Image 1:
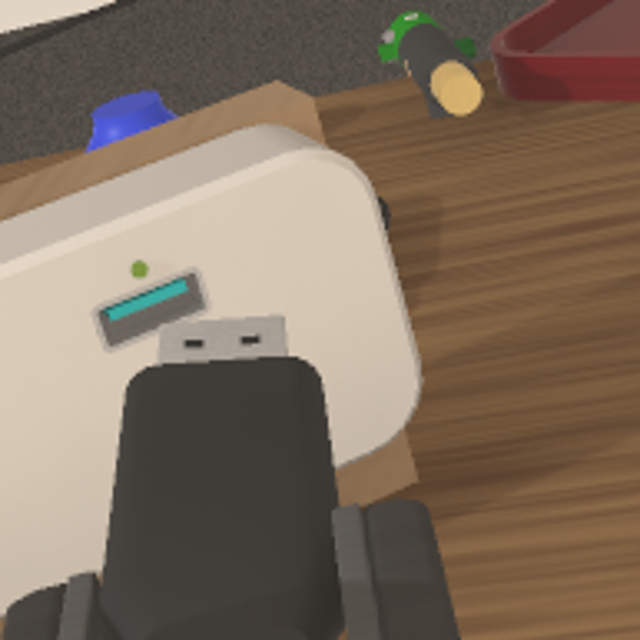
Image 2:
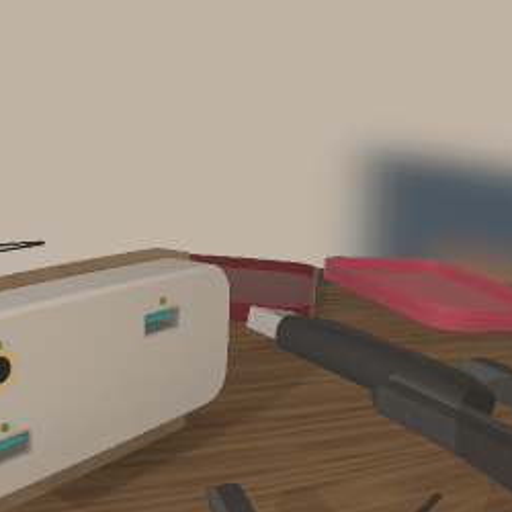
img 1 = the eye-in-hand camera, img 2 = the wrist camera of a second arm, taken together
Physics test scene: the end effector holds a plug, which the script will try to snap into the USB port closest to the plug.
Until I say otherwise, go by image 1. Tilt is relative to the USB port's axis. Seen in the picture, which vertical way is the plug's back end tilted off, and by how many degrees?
Down, 5°
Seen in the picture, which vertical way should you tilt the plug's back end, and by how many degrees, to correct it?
Up, 5°
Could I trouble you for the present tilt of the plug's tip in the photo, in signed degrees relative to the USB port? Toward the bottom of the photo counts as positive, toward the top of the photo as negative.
-5°
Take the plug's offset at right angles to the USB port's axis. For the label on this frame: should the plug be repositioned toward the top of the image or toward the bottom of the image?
Bottom
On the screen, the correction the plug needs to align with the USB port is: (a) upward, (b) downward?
(b) downward
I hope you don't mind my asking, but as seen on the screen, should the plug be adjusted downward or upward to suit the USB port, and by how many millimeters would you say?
Downward, 6.3 mm
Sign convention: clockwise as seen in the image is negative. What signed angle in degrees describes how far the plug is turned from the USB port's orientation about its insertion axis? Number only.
-12
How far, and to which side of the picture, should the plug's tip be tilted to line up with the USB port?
19° to the left
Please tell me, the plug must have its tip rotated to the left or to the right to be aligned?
To the left.
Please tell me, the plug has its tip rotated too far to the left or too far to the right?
Too far to the right.
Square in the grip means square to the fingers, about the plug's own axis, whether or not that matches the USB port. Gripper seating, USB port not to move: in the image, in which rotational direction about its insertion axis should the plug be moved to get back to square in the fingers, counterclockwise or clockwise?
Counterclockwise
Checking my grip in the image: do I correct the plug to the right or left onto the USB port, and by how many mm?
Right, 1.6 mm
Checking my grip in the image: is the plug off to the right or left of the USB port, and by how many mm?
Left, 1.6 mm
